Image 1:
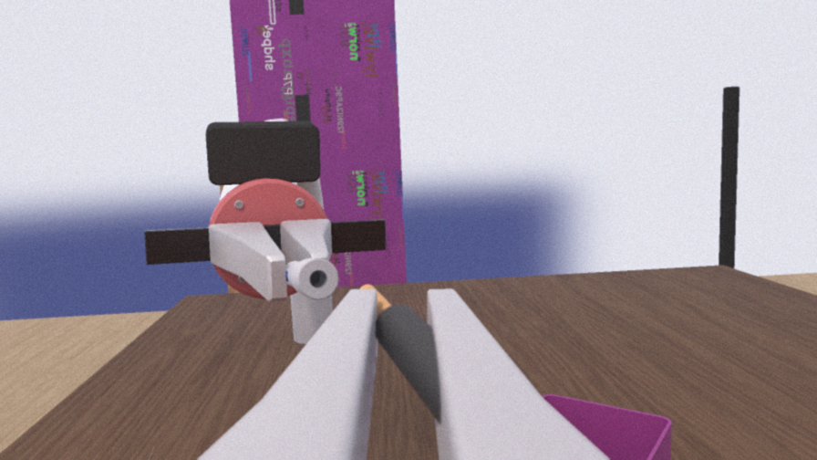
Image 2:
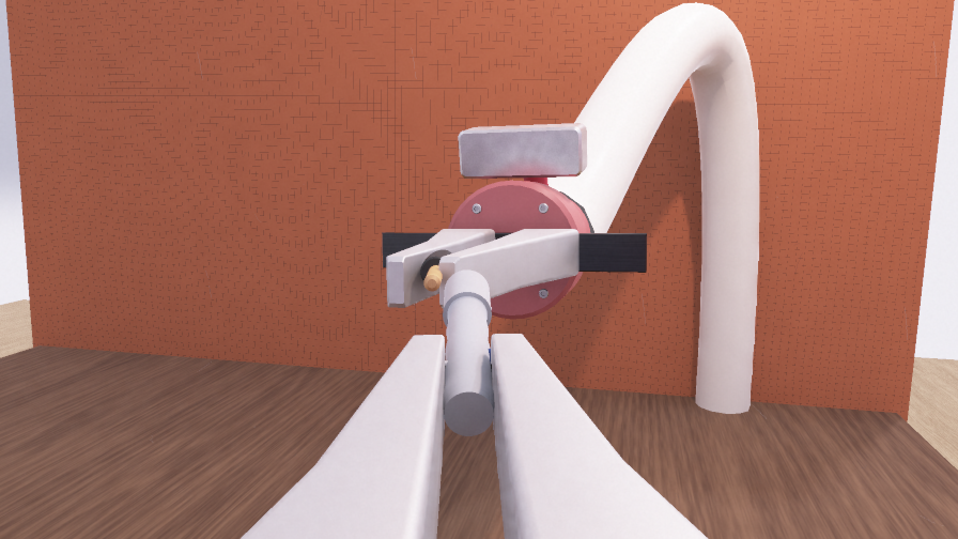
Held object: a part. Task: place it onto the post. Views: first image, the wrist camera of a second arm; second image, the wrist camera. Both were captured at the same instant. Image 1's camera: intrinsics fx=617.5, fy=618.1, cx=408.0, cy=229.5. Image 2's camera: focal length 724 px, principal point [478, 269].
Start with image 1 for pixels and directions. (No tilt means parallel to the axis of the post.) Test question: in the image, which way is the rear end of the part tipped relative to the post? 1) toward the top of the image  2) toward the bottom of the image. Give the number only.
2

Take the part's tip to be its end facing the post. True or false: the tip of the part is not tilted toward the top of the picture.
False

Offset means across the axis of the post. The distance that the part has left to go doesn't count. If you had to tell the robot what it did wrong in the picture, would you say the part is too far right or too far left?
I'd say it's too far left.

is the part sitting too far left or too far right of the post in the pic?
too far left

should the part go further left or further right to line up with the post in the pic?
further right
